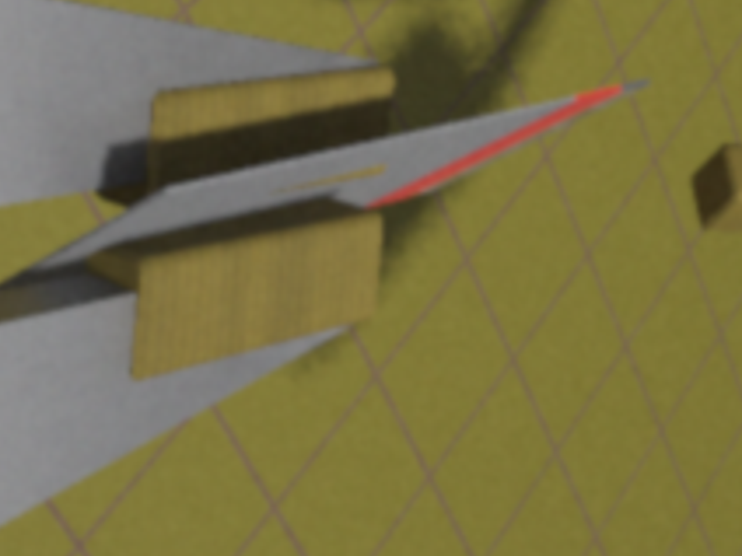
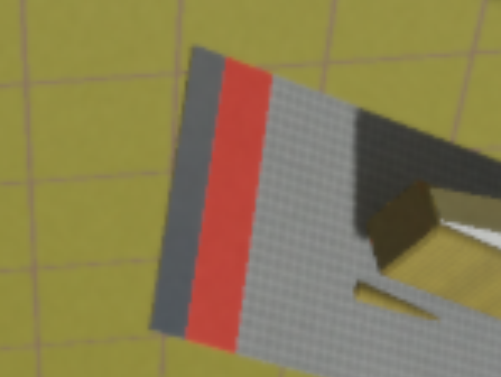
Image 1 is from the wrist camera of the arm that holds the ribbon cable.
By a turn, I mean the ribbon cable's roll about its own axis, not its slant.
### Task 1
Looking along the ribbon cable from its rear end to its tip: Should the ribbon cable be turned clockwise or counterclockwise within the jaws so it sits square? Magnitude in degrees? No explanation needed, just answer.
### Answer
30 degrees clockwise
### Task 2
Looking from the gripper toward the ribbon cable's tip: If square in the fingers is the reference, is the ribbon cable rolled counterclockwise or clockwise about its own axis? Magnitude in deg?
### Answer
30 degrees counterclockwise
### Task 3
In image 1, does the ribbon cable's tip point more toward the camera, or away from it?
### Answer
away
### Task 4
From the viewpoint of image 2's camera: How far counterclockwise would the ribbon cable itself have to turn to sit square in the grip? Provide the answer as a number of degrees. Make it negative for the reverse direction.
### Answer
30
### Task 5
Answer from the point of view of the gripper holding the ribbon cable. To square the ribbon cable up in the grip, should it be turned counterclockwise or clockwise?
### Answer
clockwise
